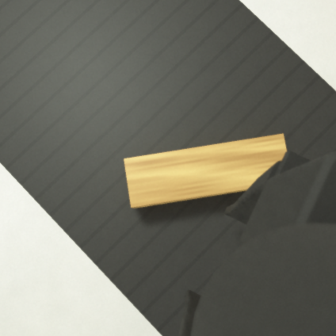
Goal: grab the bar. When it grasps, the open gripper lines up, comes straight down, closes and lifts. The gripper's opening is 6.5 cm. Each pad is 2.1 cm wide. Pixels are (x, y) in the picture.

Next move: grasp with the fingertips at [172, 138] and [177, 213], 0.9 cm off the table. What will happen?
It's held firmly, and lifts cleanly.
